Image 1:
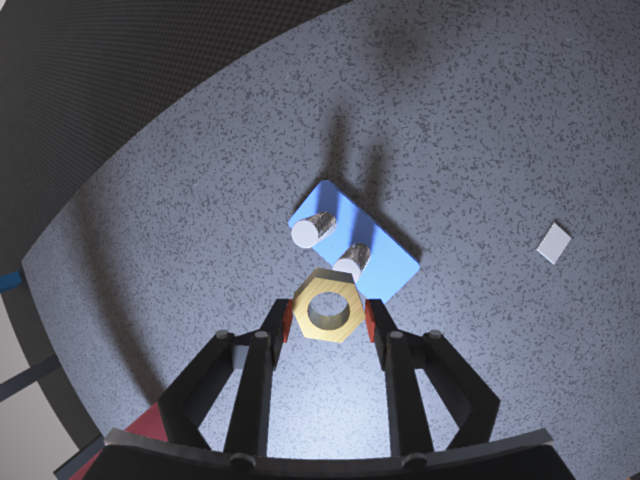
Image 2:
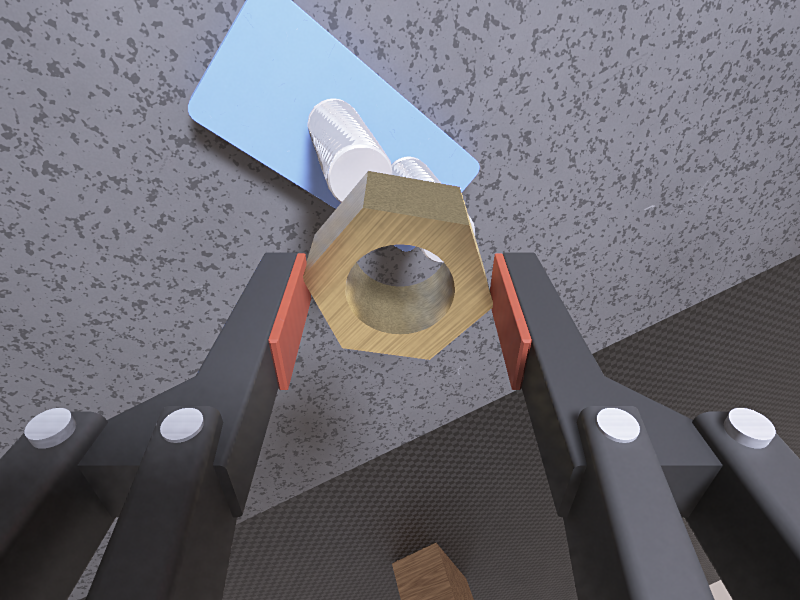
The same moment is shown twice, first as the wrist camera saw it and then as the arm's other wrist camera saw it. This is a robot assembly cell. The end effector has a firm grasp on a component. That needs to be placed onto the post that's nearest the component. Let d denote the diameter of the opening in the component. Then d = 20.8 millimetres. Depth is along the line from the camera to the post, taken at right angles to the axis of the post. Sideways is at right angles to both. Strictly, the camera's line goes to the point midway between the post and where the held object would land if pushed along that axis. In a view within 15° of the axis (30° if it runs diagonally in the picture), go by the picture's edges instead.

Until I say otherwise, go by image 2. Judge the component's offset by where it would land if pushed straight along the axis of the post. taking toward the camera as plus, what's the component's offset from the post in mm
+1.4 mm
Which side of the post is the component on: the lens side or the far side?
the lens side
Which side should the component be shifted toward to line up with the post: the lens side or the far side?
the far side
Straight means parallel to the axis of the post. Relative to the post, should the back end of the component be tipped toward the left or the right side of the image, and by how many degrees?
Toward the right side, 14 degrees
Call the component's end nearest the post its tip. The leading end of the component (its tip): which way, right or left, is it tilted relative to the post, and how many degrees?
Right, 14°
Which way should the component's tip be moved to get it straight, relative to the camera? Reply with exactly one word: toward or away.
toward
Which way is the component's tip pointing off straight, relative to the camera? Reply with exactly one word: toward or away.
away
